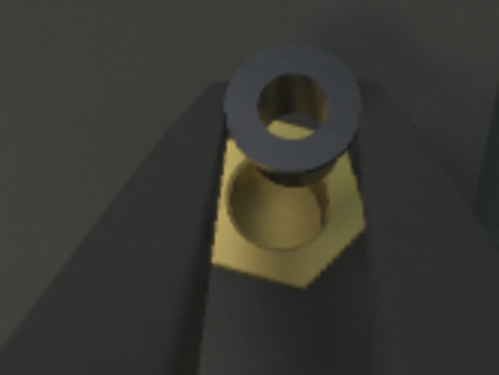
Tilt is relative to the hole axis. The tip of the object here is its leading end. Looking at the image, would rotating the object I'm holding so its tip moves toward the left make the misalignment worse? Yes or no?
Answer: No
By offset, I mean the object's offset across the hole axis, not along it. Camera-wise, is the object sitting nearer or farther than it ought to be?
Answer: farther
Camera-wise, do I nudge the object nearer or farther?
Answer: nearer
